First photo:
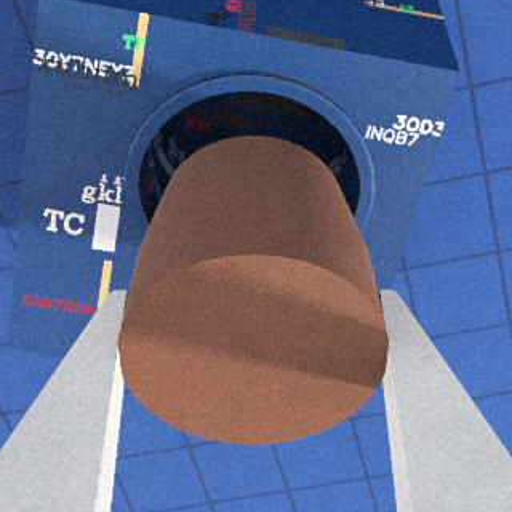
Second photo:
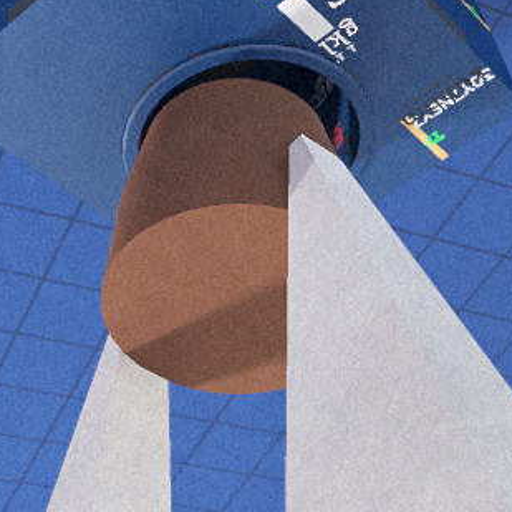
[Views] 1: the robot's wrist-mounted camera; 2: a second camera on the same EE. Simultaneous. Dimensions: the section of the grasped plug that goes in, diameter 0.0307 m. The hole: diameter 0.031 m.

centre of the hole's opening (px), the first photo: [249, 190]
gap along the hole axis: 1.5 mm
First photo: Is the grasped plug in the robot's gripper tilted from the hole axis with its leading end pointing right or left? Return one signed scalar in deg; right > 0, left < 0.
-1.8
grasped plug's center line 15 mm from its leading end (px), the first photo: [253, 281]
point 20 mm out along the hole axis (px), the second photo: [268, 254]
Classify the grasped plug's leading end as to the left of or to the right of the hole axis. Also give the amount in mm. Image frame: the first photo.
0.7 mm right
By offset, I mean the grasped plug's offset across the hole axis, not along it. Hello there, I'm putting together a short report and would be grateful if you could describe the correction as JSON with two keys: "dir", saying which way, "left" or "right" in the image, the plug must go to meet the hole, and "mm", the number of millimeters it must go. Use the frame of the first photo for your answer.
{"dir": "left", "mm": 0.7}
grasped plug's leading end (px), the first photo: [253, 208]
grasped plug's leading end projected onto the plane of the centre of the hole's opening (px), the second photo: [235, 144]
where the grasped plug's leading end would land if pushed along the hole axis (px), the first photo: [253, 202]
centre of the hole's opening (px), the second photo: [249, 147]
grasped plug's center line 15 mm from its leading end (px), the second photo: [237, 227]
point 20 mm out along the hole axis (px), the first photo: [244, 274]
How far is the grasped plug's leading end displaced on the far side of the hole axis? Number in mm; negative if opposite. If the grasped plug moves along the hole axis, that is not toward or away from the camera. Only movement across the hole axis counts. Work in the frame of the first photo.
2.1
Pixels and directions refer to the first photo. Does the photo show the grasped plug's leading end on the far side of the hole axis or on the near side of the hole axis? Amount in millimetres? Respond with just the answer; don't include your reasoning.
2.1 mm to the far side
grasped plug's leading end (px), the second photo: [236, 151]
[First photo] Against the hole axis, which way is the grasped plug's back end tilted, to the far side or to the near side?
far side
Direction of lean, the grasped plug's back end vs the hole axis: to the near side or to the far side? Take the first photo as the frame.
far side
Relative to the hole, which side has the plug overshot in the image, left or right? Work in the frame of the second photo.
Left
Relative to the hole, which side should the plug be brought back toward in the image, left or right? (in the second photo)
Right
